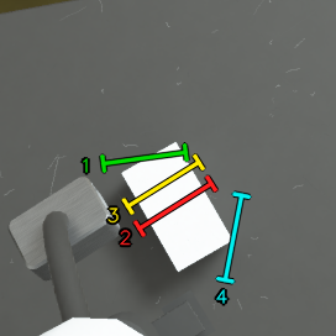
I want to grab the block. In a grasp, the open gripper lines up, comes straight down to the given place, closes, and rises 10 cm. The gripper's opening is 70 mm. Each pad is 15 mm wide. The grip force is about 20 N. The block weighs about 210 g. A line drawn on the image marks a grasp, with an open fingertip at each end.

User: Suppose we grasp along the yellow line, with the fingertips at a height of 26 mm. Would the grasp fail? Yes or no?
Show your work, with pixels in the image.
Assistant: Open fingertips: [128, 206] and [198, 162]
Way in: clear.
The fingers overlap it by 25 mm from their tips.
Width at the pads: 50 mm
Once gripped, the pads press on it head-on.
Weight: about 210 g
Center of mass: [177, 208], 24 mm horizontally from the middle of where it's gripped
The pads can hold that.
Answer: No
